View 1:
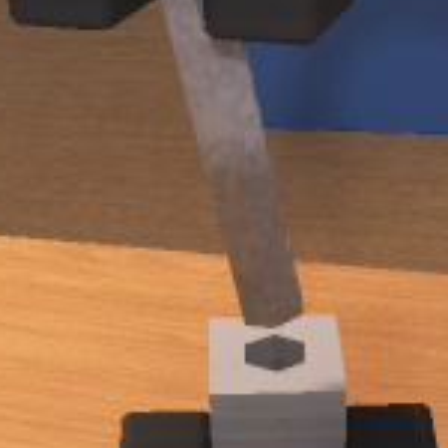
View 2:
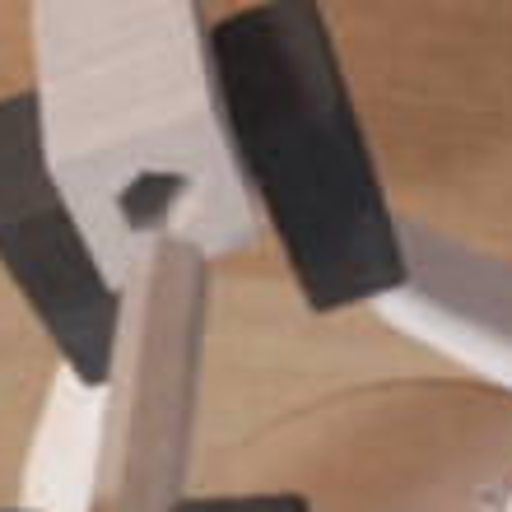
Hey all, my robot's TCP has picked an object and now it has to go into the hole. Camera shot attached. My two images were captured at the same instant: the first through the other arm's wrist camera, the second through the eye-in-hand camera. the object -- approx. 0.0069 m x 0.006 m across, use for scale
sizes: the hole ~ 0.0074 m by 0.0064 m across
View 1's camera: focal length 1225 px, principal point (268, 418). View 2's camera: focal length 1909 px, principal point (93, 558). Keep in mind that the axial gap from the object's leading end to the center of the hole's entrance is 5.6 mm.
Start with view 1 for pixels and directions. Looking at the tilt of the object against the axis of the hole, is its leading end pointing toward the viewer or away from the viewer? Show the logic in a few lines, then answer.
If it were straight, the object would be seen about 59° from end-on
It's seen about 62° from end-on
Its tail end leans 62 - 59 = 3° away from the viewer, so its leading end points toward the viewer
Answer: toward

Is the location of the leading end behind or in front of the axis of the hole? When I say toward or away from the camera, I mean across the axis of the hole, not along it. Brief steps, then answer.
View 1: leading end at (274, 314), hole at (275, 352)
View 2: leading end at (170, 261), hole at (158, 203)
Let g be the gap along the axis, d the offset away from view 1's camera, and s the offset to the right in view 1
s ≈ 0.0 mm
In view 1 it looks 3.9 mm out along the axis: 0.84 g + 0.54 d = 3.9
In view 2 it looks 4.8 mm out along the axis: 0.64 g - 0.76 d - 0.14 s = 4.8
Solving: g = 5.6 mm, d = -1.6 mm
Answer: in front

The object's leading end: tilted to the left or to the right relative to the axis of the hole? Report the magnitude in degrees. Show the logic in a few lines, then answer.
Leading end at (274, 314)
30 mm back along its center line: (204, 21)
If it were straight, that would be at (270, 17)
The difference has a component of 67.1 px to the left
At about 11.43 px/mm, that's 67.1 / 11.43 = 5.9 mm
Its tail end leans asin(5.9 / 30) = 11° that way, so its leading end points to the right
Answer: right, 11 degrees
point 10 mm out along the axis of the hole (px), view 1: (274, 268)
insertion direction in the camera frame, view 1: [0.01, 0.81, 0.58]
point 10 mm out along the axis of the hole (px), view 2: (170, 284)
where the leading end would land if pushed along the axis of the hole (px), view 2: (163, 217)
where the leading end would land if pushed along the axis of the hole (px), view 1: (275, 360)
